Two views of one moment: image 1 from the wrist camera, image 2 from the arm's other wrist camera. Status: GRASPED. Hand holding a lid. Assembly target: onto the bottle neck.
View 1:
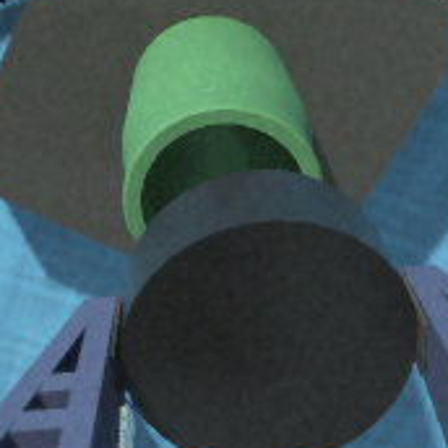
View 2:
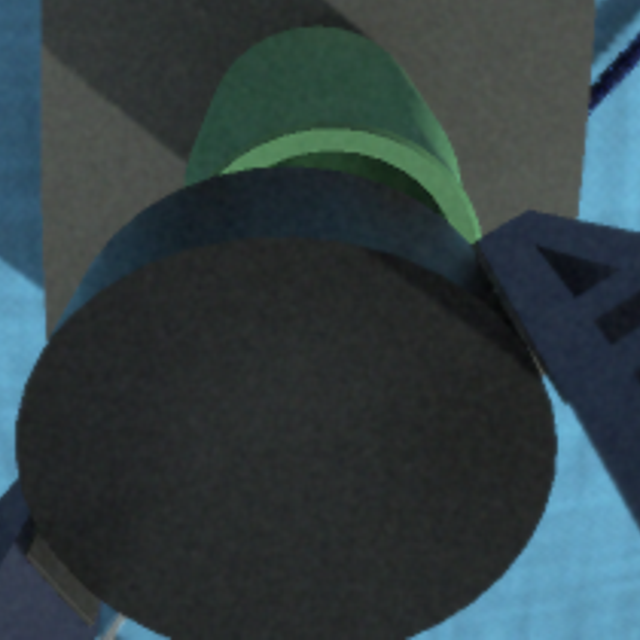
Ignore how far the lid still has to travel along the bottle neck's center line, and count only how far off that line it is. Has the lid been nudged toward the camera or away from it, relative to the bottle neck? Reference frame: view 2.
Toward it

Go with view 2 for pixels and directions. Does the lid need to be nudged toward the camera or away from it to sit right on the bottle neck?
Away from it

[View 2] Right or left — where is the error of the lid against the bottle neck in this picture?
Left

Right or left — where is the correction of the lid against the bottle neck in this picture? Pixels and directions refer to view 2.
Right
